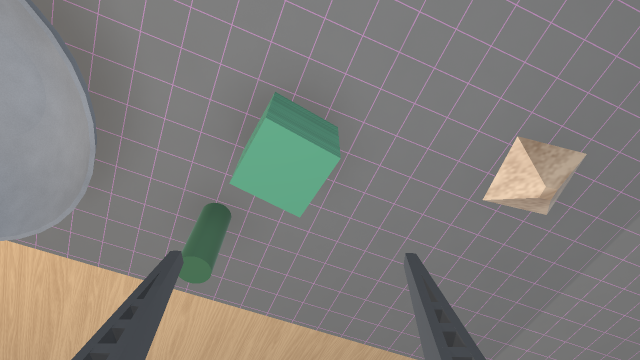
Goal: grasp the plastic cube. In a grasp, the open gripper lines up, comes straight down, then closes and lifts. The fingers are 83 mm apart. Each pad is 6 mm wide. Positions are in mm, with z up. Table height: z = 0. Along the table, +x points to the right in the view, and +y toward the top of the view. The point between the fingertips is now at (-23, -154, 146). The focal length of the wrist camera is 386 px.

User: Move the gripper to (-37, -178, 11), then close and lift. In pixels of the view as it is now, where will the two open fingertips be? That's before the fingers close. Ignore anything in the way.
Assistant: (229, 155) and (346, 156)

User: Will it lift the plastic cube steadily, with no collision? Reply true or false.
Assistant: true
